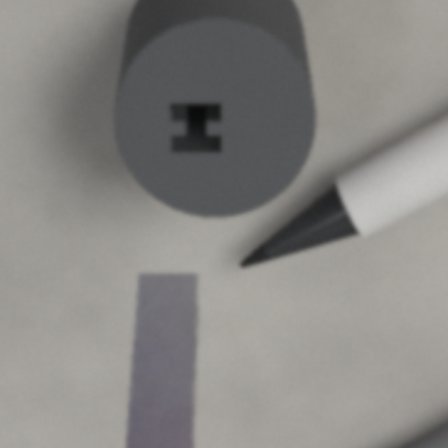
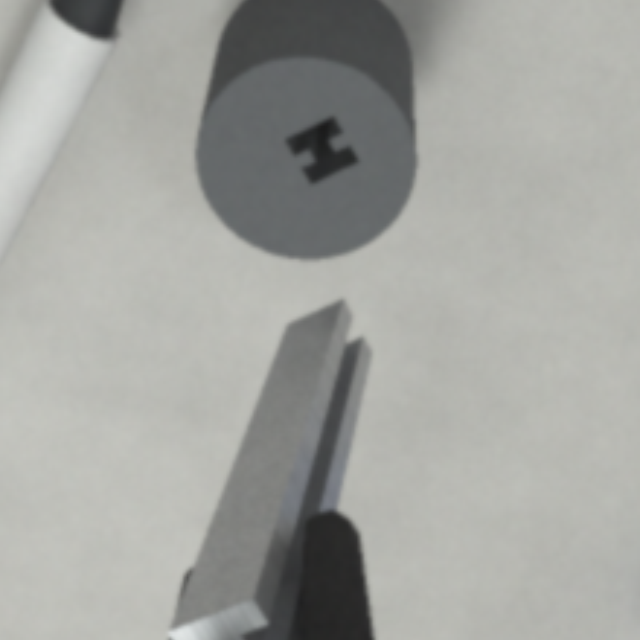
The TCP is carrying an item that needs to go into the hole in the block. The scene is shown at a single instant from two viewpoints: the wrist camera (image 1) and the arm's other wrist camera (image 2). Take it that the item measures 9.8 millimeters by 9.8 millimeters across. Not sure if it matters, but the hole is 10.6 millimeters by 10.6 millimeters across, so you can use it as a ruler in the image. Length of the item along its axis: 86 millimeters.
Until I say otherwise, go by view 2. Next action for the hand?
Tilt the item's back end 6° right and 11° away from the camera, pivoting on its tip. Shift the item 3.2 mm left and 2.1 mm away from the camera. Then push it straight in.
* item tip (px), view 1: [169, 295]
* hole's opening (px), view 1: [196, 128]
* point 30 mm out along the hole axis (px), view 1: [194, 193]
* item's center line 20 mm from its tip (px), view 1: [164, 383]
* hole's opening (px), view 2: [322, 150]
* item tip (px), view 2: [329, 338]
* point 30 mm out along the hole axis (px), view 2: [316, 227]
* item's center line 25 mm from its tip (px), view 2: [309, 405]
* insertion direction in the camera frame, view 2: [0.02, -0.63, 0.78]
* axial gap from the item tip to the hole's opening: 68.0 mm
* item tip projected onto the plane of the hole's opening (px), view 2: [339, 141]
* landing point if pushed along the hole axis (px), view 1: [178, 129]
